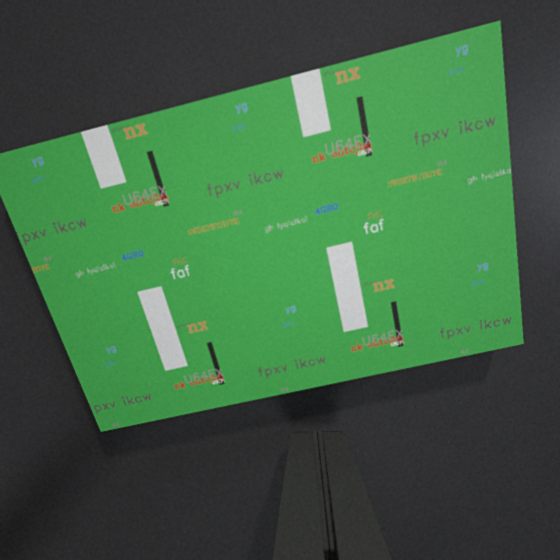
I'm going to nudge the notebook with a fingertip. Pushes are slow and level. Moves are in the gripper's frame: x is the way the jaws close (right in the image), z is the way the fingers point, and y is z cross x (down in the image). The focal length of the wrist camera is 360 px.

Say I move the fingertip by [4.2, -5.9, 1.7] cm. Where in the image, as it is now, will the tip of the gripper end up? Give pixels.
[448, 270]

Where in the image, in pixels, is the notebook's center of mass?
[271, 252]

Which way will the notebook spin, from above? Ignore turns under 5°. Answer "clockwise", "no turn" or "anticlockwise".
anticlockwise
